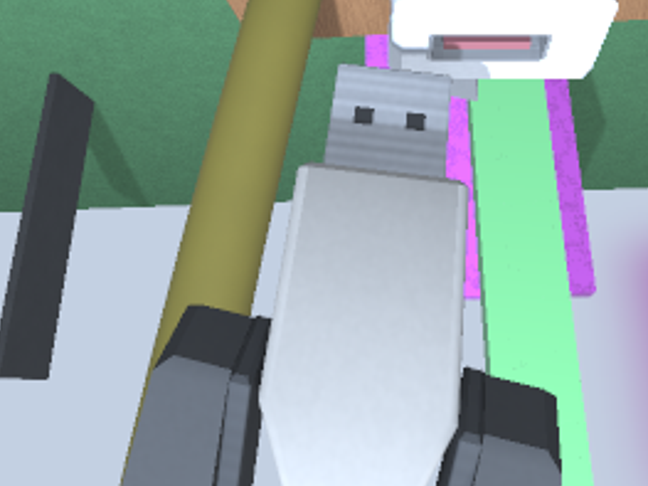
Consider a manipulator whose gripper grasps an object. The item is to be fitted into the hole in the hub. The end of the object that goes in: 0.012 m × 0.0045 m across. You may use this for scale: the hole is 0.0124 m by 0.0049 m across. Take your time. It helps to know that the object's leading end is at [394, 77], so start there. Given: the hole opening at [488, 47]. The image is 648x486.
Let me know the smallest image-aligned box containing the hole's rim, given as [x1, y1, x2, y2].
[430, 35, 548, 58]
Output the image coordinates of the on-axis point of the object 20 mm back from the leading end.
[373, 271]
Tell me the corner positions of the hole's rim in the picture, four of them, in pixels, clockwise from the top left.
[433, 35], [548, 35], [541, 58], [430, 58]
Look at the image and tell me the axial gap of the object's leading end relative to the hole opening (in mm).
3.4
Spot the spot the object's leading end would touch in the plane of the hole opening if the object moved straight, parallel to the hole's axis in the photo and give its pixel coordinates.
[393, 50]
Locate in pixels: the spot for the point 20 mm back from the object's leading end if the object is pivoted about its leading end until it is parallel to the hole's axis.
[398, 269]
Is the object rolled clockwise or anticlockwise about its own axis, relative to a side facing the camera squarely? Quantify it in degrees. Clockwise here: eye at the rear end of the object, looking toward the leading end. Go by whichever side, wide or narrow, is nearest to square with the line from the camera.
0 deg
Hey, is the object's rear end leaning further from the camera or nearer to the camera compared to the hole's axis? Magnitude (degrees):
3 deg further
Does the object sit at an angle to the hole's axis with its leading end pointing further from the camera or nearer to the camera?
Nearer
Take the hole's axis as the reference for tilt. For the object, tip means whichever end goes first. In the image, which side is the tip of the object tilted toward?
Right
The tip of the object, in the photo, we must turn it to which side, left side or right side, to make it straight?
left
